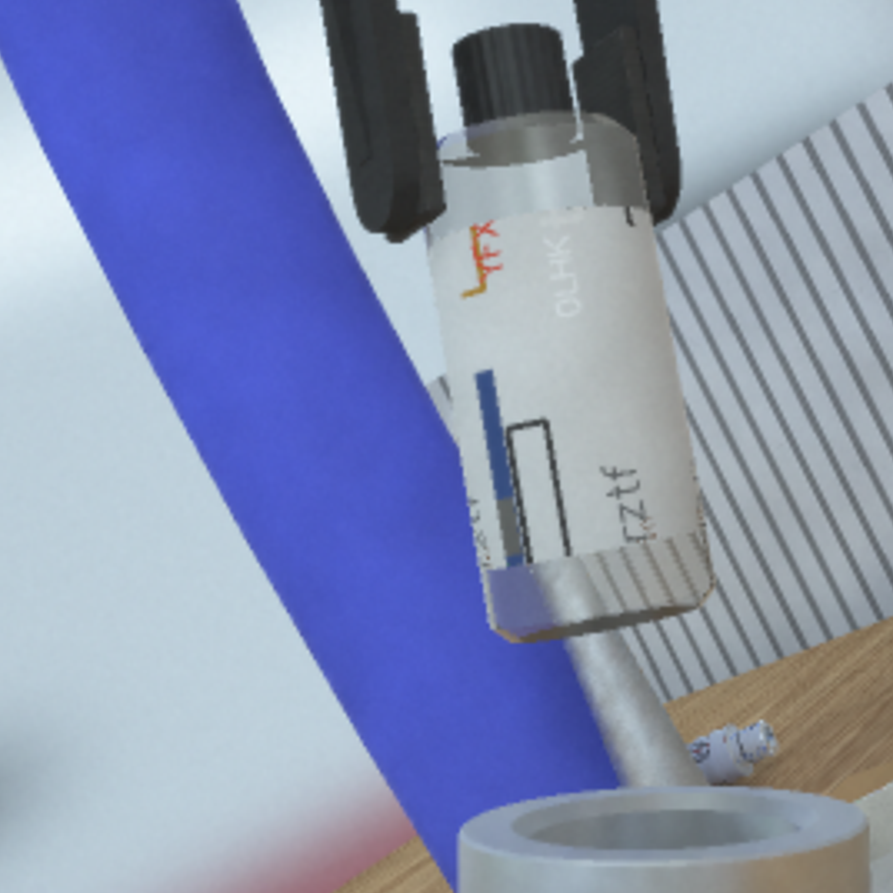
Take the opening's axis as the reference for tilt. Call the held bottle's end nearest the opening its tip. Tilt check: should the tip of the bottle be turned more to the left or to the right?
left
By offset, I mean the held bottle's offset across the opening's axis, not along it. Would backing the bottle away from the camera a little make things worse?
Yes
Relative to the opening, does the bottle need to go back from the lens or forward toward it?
Forward toward the lens, 19.7 mm.
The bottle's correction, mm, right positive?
5.9 mm
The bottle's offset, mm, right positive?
-5.9 mm
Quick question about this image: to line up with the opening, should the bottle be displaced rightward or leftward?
It should be displaced rightward.
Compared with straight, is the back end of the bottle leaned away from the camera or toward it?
Toward the camera
